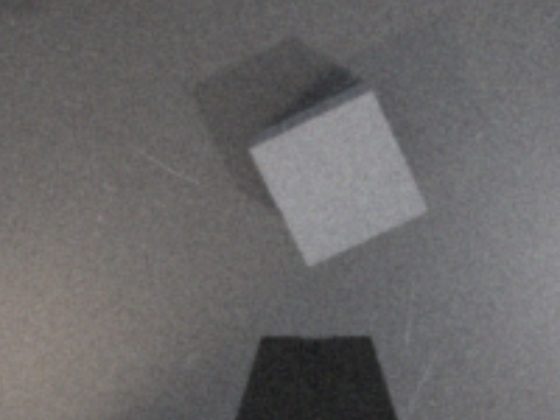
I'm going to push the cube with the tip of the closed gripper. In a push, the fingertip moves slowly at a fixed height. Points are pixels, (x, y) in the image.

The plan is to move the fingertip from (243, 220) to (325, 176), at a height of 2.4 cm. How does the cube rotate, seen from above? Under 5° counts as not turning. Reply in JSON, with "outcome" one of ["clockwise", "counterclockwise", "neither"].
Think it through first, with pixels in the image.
In the image, it goes mostly right.
The center of mass is at (337, 168).
The push's line passes through the center of mass.
Pushing right, through the center of mass, slides it with almost no turn.
Answer: {"outcome": "neither"}
